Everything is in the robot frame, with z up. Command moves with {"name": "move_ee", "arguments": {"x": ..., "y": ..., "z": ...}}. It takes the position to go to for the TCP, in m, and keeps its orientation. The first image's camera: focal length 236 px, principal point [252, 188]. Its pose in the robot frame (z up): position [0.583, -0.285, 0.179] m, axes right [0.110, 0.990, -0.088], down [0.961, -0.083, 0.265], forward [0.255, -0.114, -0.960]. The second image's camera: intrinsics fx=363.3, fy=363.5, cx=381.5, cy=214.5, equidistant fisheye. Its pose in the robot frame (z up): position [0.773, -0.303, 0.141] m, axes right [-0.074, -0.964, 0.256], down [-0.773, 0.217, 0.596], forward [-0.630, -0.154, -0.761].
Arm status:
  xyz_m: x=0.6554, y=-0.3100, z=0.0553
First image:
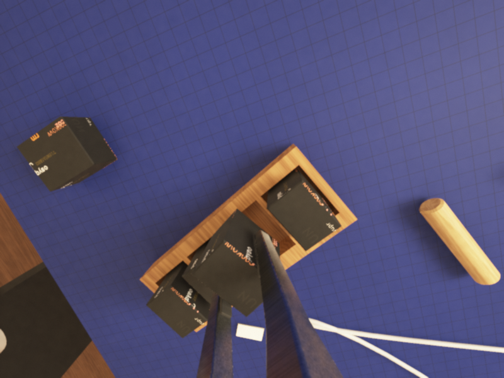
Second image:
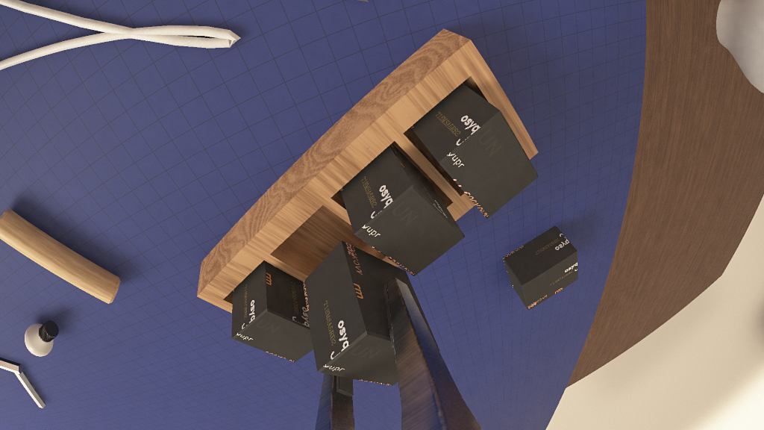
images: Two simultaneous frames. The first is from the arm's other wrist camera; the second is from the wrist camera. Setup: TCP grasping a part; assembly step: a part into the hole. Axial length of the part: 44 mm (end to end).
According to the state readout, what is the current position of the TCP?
x=0.6554, y=-0.3100, z=0.0553

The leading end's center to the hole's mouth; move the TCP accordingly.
{"name": "move_ee", "arguments": {"x": 0.6597, "y": -0.3022, "z": 0.0436}}

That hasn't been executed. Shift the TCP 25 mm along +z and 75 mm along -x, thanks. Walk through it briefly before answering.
Now at x=0.6554, y=-0.3100, z=0.0553
Move by x=-0.0750, y=0.0000, z=0.0250
x: 0.6554 - 0.0750 = 0.5804
y: -0.3100 + 0.0000 = -0.3100
z: 0.0553 + 0.0250 = 0.0803
Answer: {"name": "move_ee", "arguments": {"x": 0.5804, "y": -0.3100, "z": 0.0803}}
